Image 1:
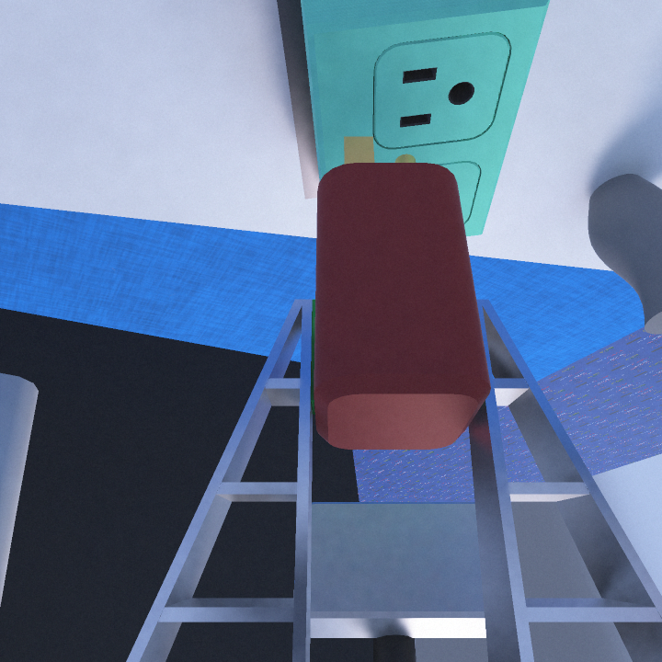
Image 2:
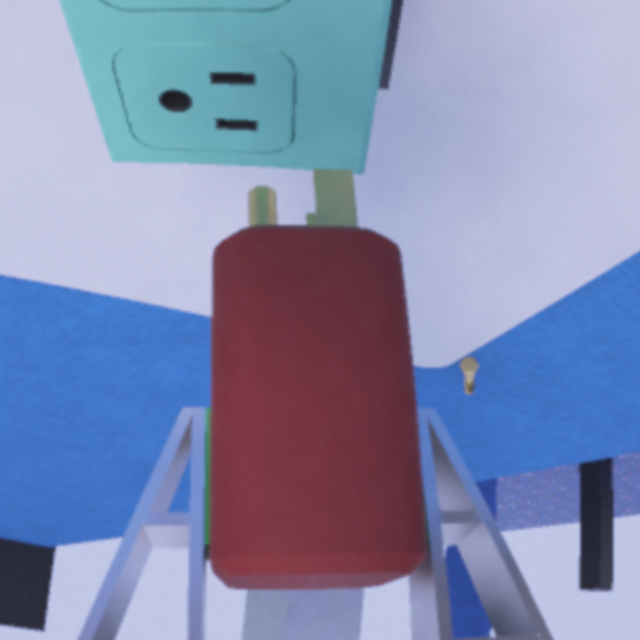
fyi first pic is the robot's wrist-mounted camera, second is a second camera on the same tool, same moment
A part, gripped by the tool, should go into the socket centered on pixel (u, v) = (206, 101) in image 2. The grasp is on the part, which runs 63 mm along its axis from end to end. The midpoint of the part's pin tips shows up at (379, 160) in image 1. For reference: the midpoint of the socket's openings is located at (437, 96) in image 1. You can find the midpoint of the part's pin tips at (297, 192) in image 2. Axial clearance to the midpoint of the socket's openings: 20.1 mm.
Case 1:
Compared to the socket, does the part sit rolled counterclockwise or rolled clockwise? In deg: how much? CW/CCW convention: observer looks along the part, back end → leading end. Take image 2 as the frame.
clockwise, 3 degrees
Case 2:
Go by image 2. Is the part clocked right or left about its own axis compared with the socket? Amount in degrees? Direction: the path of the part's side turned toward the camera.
right, 3 degrees
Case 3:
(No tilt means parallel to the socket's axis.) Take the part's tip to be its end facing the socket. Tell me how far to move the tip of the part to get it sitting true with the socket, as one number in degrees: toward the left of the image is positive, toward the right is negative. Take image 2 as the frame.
-6°
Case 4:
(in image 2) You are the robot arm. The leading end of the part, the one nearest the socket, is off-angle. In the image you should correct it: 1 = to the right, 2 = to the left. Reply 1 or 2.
1
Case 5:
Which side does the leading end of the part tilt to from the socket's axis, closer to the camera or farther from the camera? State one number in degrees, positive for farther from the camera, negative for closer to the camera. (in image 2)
1
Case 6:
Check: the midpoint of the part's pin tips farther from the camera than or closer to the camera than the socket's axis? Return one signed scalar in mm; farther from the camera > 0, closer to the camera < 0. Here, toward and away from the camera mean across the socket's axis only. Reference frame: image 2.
-2
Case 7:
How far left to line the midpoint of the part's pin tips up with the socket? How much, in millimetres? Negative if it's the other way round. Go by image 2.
18
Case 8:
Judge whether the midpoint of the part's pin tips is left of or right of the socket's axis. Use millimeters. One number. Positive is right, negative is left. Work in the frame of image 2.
18
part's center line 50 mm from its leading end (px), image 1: (392, 354)
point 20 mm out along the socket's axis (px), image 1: (455, 151)
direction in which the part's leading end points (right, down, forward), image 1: [0.00, -0.87, 0.50]
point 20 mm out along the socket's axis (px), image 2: (192, 185)
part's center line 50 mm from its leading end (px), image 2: (309, 487)
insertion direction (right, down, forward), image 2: [0.11, -0.96, 0.26]
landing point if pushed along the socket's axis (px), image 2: (303, 107)
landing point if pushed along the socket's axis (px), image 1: (367, 104)
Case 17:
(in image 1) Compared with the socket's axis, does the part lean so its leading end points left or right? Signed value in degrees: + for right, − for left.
6
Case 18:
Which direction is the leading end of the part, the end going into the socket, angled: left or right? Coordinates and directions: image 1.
right
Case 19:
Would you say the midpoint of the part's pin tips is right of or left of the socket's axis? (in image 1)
left
